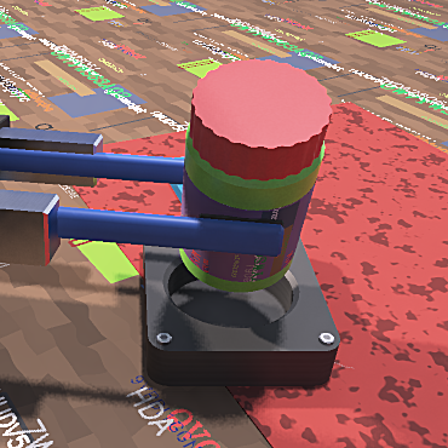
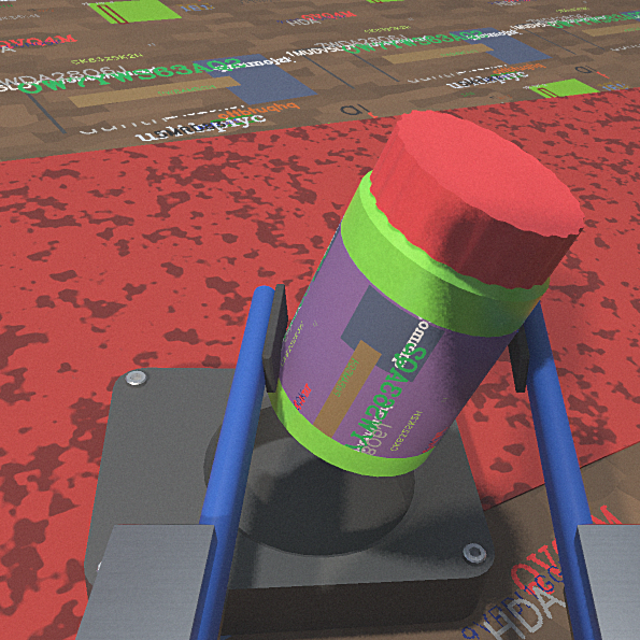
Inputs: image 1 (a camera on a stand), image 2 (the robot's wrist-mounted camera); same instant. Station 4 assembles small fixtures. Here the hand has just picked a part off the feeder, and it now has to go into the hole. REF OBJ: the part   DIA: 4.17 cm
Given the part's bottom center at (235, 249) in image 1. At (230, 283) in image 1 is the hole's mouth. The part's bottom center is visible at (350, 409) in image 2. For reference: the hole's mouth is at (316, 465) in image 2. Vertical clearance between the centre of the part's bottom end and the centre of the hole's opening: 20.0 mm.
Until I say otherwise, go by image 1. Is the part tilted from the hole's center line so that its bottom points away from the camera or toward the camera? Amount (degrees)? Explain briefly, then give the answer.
If it were straight, the part would be seen about 57° from end-on
It's seen about 40° from end-on
Its top leans 57 - 40 = 17° toward the camera, so its bottom points away from the camera
So: 17 degrees away
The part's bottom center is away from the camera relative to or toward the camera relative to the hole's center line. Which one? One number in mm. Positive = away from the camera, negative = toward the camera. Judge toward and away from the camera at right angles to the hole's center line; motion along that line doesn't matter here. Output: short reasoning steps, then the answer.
Image 1: bottom at (235, 249), hole at (230, 283)
Image 2: bottom at (350, 409), hole at (316, 465)
Let g be the gap along the axis, d the offset away from image 1's camera, and s the offset to the right in image 1
s ≈ 0.1 mm
In image 1 it looks 12.6 mm out along the axis: 0.81 g + 0.59 d = 12.6
In image 2 it looks 5.9 mm across the axis (right is positive): -1.0 d + 0.02 s = 5.9
Solving: g = 19.9 mm, d = -5.9 mm
So: -5.9
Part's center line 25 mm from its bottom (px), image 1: (243, 202)
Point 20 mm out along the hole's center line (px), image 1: (236, 241)
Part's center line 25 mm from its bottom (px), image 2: (396, 330)
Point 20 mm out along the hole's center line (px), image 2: (324, 405)
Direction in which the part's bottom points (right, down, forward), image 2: [-0.43, 0.72, 0.54]
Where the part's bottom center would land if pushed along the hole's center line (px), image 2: (340, 468)
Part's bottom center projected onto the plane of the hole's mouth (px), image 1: (229, 292)
